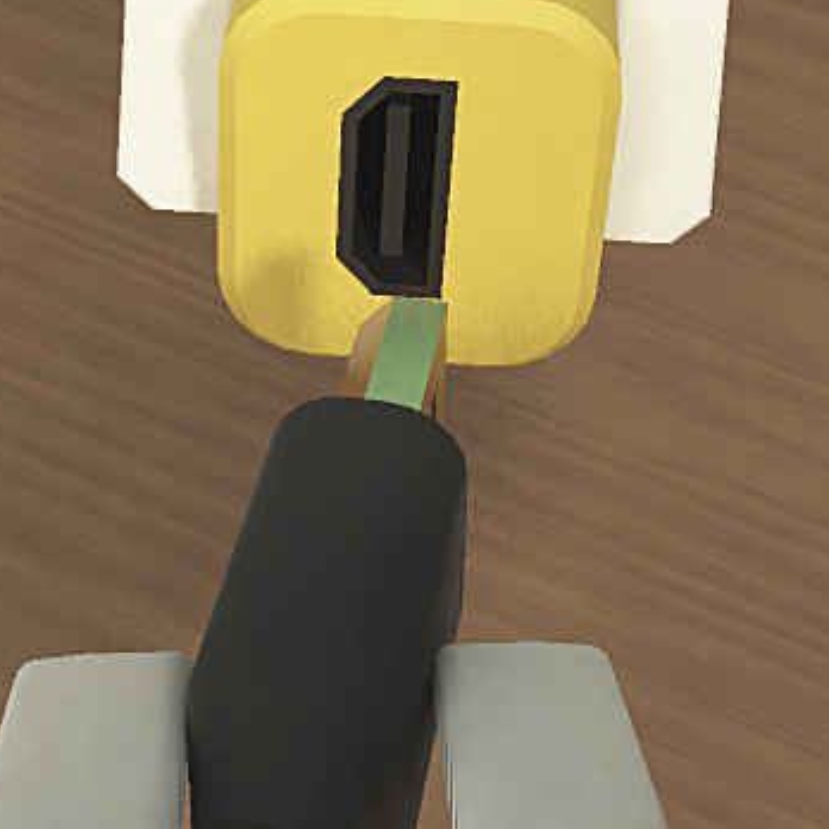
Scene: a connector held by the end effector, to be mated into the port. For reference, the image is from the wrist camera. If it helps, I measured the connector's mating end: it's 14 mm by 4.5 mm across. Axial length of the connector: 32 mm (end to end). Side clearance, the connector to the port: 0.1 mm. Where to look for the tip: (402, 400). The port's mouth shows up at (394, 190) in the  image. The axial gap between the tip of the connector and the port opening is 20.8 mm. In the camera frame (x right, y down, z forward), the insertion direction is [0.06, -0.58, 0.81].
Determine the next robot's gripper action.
Swing the connector's tail end 8 degrees to the right, pivoting on its tip. Roll it 2 degrees clockwise, as seen from its tail end. Shift the connector 1.3 mm to the left and 1.4 mm away from the viewer. Then guide it straight in.
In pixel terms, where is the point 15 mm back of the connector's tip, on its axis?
(346, 607)
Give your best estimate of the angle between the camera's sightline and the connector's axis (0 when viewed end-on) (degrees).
41
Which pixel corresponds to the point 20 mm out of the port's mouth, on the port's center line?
(376, 409)
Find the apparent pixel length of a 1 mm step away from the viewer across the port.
13.4
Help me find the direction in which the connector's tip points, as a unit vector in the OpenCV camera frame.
[0.20, -0.56, 0.81]
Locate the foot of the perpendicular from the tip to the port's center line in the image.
(375, 418)
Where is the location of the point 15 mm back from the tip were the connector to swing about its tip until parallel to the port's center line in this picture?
(388, 614)
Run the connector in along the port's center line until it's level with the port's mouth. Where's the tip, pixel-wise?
(417, 173)
